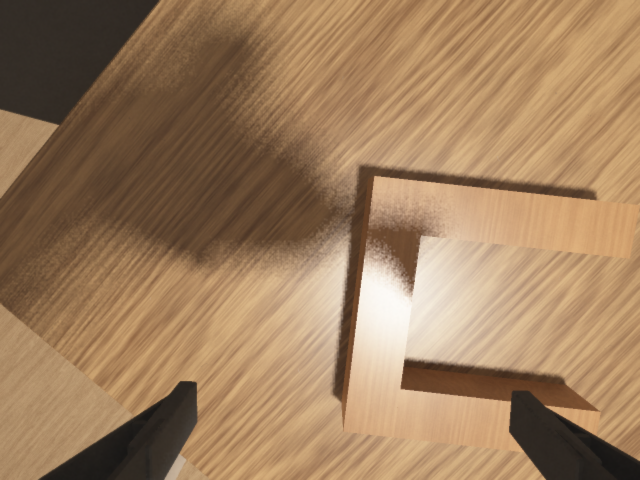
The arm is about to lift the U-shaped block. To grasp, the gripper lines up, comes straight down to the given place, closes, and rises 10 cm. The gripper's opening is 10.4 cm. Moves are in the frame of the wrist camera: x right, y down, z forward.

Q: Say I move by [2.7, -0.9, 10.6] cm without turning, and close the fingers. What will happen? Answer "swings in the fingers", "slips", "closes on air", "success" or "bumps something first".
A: success

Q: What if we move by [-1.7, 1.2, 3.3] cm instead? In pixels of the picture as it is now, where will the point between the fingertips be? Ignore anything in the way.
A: [305, 404]

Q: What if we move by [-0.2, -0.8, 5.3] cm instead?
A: [339, 343]

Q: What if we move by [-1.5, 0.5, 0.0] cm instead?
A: [308, 420]

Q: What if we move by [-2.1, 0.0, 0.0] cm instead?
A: [290, 406]

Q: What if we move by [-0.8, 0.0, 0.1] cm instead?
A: [329, 405]

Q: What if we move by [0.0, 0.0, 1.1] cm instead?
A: [350, 394]

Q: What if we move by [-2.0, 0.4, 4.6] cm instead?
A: [298, 374]
